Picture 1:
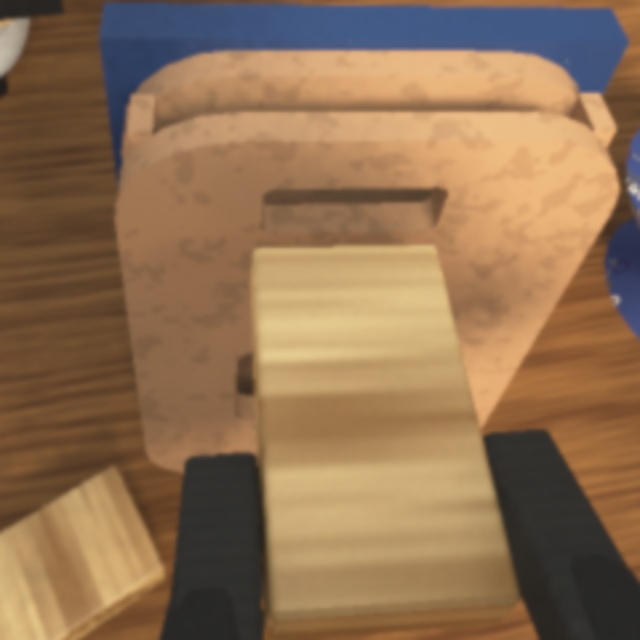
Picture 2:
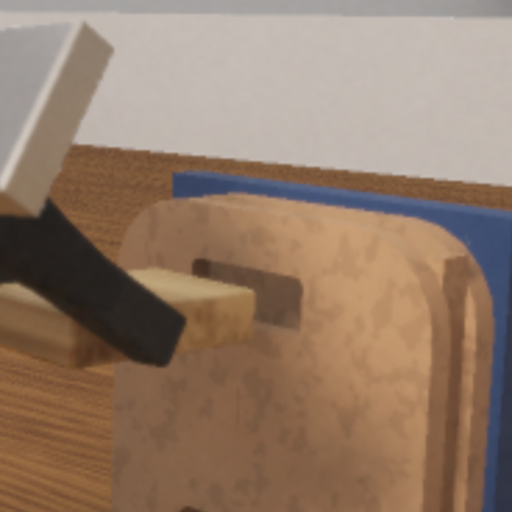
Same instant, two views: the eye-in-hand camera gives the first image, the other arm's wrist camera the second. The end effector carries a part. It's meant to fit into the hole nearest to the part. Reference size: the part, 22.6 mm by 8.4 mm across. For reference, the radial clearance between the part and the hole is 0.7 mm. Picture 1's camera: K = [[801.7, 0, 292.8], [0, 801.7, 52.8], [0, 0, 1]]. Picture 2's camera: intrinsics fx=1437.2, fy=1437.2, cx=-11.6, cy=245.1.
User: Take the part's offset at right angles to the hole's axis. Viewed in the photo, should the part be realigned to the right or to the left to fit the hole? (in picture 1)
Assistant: Right
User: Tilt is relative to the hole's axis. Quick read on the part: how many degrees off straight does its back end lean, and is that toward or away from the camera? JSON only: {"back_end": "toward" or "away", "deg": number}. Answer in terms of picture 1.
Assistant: {"back_end": "toward", "deg": 2}
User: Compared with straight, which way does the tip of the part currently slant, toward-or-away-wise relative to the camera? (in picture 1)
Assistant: Away from the camera
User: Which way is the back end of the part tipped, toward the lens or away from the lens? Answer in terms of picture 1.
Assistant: Toward the lens
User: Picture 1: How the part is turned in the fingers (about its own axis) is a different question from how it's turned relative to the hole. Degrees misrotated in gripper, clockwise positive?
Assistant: +5°
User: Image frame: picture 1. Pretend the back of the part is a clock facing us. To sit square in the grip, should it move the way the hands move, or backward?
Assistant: It should move backward, 5°.
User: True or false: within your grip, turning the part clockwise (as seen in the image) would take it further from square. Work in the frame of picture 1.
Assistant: True
